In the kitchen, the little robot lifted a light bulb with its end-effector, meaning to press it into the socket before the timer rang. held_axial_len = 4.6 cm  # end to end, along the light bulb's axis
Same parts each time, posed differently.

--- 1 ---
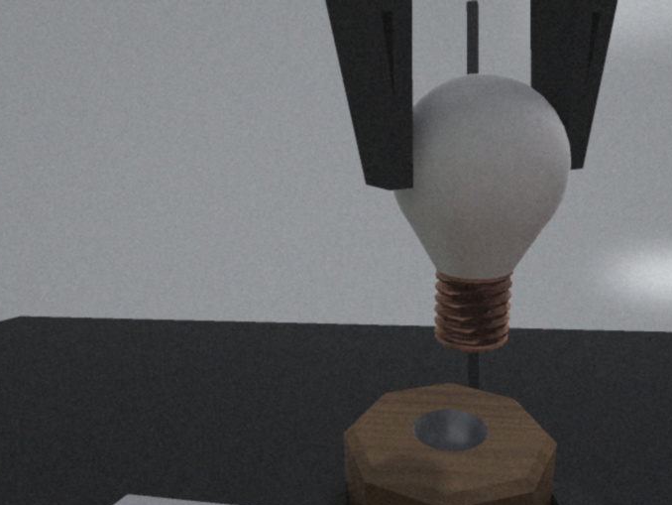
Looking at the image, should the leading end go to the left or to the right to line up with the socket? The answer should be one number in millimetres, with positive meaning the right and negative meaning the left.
-3.4
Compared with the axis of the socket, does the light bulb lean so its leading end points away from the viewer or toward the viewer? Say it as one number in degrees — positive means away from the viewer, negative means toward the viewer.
0.0
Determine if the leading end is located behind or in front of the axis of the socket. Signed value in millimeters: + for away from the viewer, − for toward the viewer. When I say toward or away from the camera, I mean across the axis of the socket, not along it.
-4.4
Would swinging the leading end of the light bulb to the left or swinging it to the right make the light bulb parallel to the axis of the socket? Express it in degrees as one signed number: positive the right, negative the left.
0.0
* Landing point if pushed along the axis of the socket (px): (466, 442)
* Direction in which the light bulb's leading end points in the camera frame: [0.02, 0.93, 0.37]

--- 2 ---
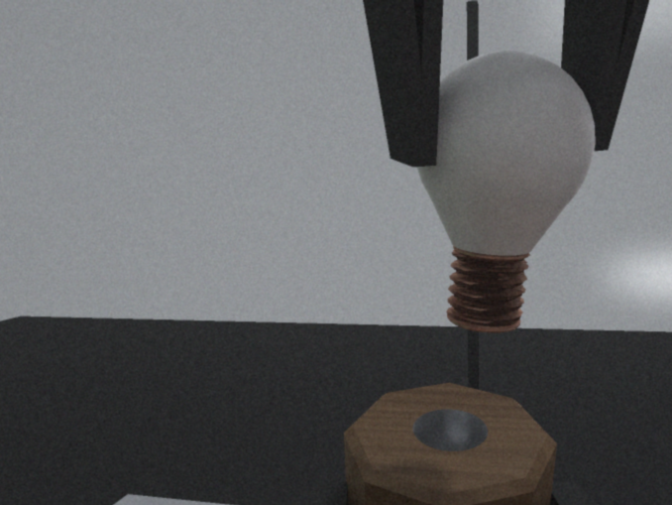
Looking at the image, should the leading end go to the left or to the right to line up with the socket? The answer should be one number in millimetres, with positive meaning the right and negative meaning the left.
-5.5
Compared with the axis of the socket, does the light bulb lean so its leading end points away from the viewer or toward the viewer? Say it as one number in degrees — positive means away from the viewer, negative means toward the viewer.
-5.6
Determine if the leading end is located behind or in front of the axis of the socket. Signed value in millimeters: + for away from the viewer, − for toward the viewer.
-4.6
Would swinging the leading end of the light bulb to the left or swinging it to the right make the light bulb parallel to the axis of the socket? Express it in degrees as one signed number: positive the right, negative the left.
3.2
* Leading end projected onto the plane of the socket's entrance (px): (476, 443)
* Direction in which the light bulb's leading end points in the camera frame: [-0.05, 0.96, 0.29]

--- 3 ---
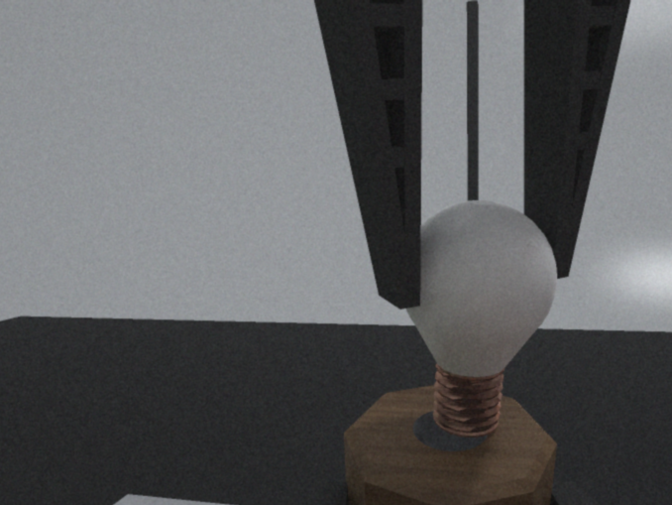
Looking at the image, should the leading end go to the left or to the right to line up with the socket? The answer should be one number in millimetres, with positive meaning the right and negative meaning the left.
-3.1
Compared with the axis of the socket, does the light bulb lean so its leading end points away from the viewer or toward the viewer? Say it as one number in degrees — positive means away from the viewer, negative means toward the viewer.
-1.7
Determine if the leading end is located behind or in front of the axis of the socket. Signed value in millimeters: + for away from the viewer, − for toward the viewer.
2.3
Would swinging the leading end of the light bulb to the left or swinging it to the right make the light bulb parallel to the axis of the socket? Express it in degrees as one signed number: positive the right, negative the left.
1.8
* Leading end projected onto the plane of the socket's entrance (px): (465, 424)
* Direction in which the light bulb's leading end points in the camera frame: [-0.02, 0.94, 0.35]

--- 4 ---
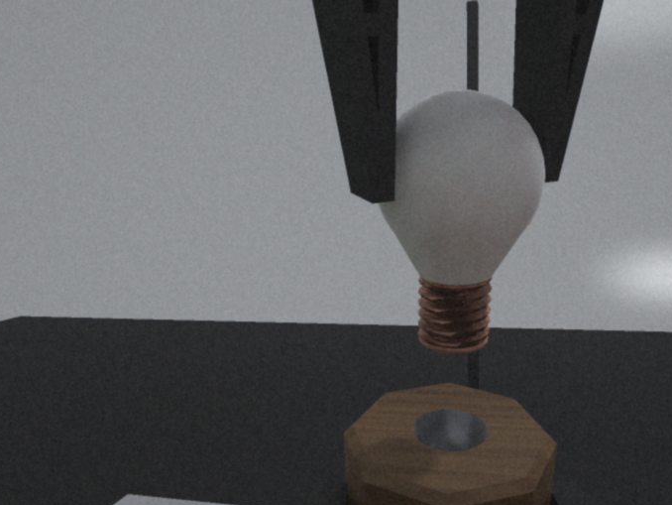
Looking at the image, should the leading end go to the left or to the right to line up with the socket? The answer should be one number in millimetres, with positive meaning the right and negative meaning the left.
0.0
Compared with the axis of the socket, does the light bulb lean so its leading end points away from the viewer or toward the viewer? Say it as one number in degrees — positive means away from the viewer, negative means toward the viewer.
0.0
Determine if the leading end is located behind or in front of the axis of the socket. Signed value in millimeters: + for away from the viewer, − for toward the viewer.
0.0
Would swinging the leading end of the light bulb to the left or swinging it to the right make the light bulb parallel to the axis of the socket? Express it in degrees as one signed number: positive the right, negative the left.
0.0
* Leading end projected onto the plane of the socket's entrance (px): (450, 429)
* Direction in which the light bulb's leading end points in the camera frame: [0.02, 0.93, 0.37]

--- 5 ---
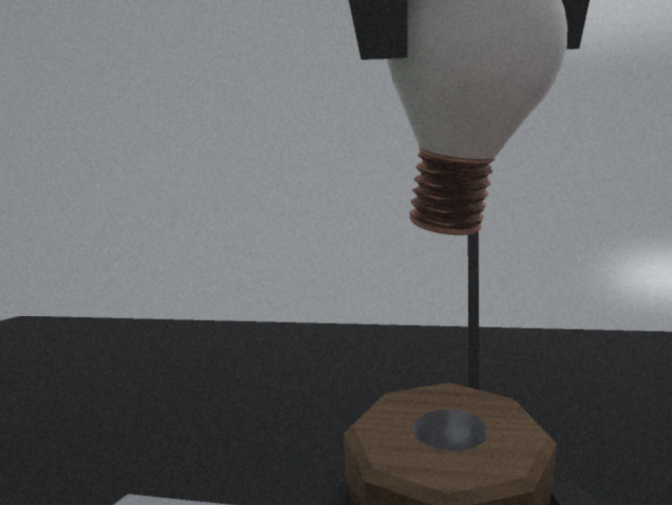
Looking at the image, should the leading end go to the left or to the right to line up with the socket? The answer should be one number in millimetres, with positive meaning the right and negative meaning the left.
2.2
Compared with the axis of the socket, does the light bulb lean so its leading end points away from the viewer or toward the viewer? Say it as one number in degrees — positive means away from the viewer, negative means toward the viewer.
1.7
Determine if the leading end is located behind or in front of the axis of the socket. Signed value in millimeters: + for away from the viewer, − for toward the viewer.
3.3
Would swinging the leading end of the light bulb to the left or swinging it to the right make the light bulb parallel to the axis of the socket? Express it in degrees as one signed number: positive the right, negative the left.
7.5
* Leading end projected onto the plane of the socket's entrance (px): (440, 420)
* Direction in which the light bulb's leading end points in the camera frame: [-0.11, 0.90, 0.41]

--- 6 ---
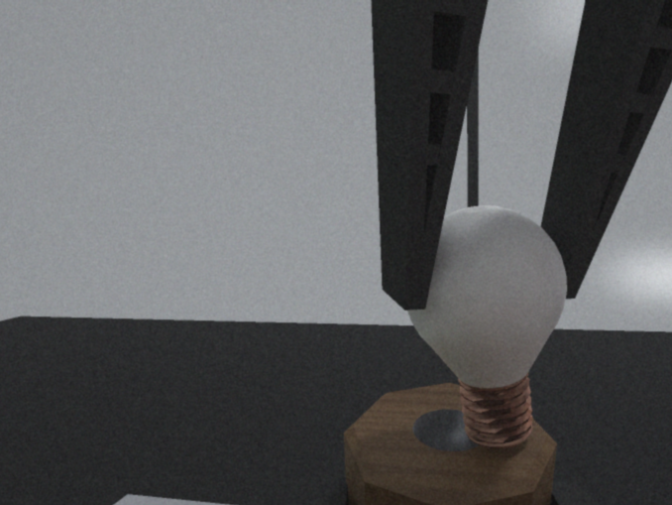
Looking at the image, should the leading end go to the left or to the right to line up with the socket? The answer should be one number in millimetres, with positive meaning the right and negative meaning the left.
-9.9
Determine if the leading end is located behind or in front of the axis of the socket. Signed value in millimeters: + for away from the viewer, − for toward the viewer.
-0.6
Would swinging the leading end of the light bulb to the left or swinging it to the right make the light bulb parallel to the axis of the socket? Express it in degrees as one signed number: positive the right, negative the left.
-8.4
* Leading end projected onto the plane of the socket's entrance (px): (498, 434)
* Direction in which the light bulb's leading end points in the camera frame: [0.16, 0.92, 0.35]

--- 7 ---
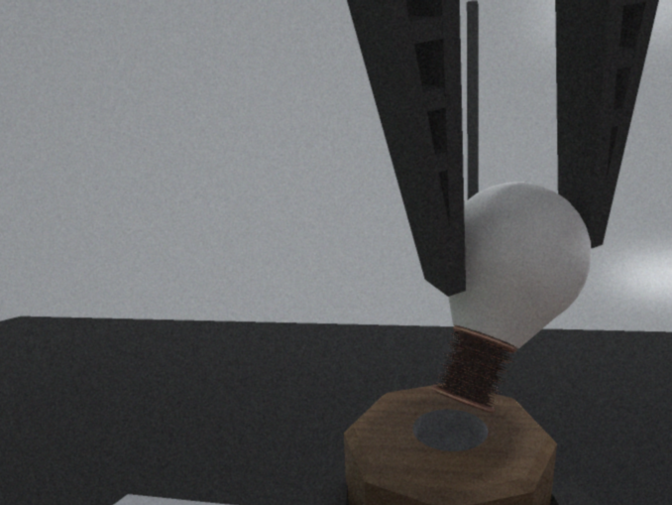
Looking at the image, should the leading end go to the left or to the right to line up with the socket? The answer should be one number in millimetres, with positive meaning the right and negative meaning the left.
-2.2
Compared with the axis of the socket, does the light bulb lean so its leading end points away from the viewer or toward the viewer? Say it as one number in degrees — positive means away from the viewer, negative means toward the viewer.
-28.4
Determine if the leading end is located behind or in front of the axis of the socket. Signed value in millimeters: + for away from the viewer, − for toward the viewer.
-1.2
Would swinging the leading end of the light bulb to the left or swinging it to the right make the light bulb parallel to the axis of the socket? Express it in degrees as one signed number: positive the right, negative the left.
17.7
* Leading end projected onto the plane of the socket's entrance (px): (460, 433)
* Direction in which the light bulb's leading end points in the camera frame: [-0.35, 0.94, -0.06]

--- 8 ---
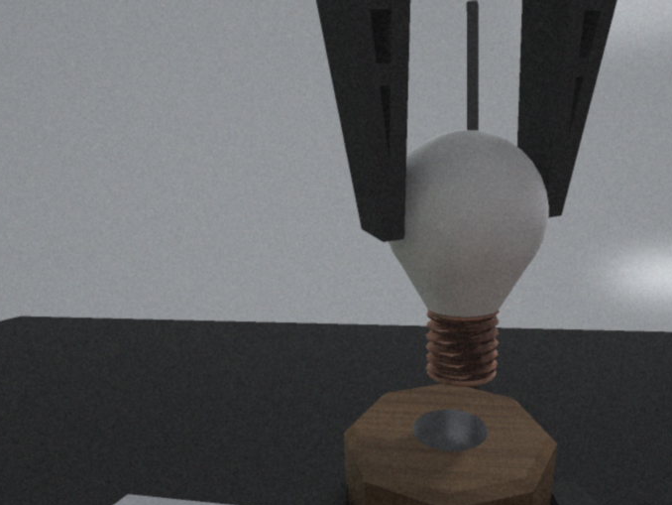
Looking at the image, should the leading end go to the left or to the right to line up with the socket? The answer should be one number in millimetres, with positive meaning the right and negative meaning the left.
-1.8
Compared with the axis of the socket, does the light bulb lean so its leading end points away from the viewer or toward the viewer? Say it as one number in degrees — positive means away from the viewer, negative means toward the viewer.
-5.8
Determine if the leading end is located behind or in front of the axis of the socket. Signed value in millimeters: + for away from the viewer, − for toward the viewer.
-1.5
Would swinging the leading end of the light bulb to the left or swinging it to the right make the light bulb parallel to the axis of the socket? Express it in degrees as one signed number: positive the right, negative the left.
-0.9
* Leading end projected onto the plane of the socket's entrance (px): (458, 433)
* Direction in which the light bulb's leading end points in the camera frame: [0.02, 0.96, 0.28]
